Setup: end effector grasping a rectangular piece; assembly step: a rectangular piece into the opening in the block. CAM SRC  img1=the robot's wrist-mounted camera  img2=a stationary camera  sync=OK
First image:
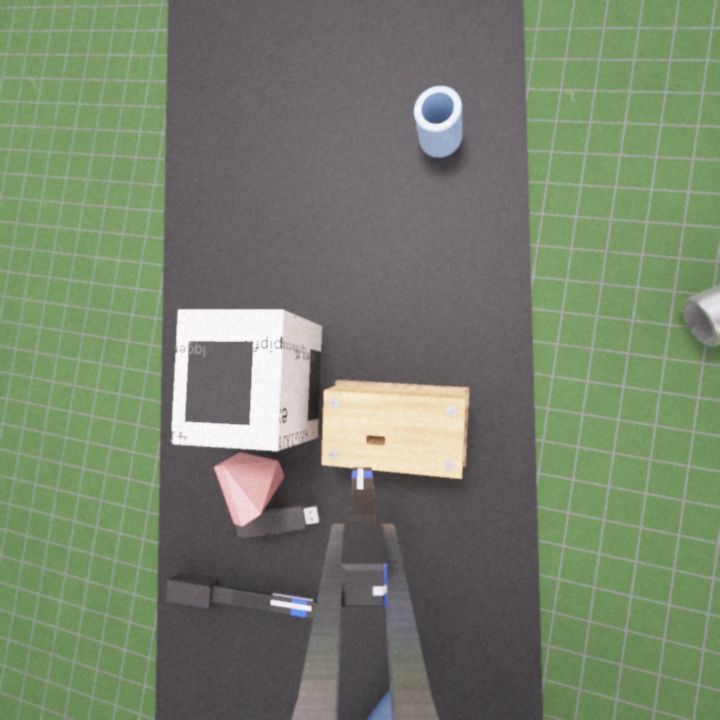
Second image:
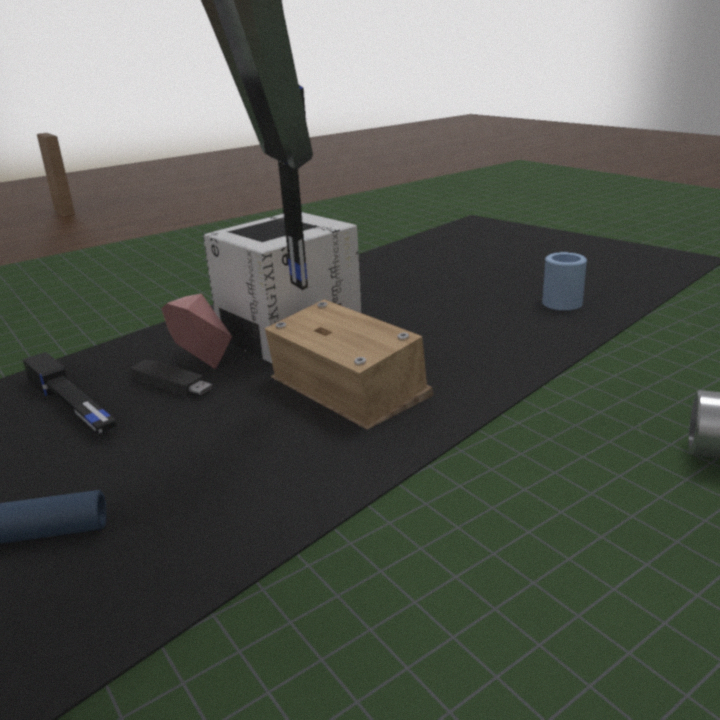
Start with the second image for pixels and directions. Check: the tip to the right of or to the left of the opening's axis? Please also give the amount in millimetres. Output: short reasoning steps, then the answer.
Tip at (299, 285), opening at (323, 331)
Gap along the axis ≈ 24.8 mm
Pushed straight in, it lands at (309, 337)
Its miss has a component of 14.6 px to the left
Scale that way ≈ 2.29 px/mm
Offset = 14.6 / 2.29 = 6.4 mm
=> 6.4 mm left
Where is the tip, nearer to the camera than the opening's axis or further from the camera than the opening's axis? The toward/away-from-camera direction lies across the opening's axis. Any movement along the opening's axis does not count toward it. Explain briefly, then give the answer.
The second image: tip at (299, 285), opening at (323, 331)
The first image: tip at (362, 470), opening at (375, 440)
Let g be the gap along the axis, d the offset away from the second image's camera, and s the offset to the right in the second image
s ≈ -6.4 mm
In the second image it looks 20.4 mm out along the axis: 0.89 g + 0.45 d + 0.01 s = 20.4
In the first image it looks 4.1 mm across the axis (right is positive): -1.0 d - 0.07 s = 4.1
Solving: g = 24.8 mm, d = -3.7 mm
=> nearer
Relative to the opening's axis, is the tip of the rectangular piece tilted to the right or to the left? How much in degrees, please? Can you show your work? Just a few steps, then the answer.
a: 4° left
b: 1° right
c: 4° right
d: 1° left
Tip at (299, 285)
50 mm back along its center line: (288, 174)
If it were straight, that would be at (276, 166)
The difference has a component of 10.5 px to the right
At about 2.68 px/mm, that's 10.5 / 2.68 = 3.9 mm
Its tail end leans asin(3.9 / 50) = 4° that way, so its tip points to the left
=> a
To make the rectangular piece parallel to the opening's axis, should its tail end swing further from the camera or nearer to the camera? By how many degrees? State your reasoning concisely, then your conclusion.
If it were straight, the rectangular piece would be seen about 67° from end-on
It's seen about 55° from end-on
Its tail end leans 67 - 55 = 12° nearer to the camera, so its tip points further from the camera
=> 12° further
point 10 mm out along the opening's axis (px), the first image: (371, 445)
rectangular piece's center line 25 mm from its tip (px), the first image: (362, 494)
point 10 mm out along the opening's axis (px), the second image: (319, 311)
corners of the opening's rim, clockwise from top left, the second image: (312, 330), (320, 326), (333, 332), (325, 336)
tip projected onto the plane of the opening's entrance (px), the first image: (373, 455)
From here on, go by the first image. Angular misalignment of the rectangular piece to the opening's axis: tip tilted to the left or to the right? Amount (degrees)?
13° left
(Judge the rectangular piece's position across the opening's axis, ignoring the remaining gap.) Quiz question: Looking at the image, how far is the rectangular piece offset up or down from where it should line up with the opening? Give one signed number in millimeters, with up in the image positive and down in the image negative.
-7.3 mm
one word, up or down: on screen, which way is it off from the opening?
down
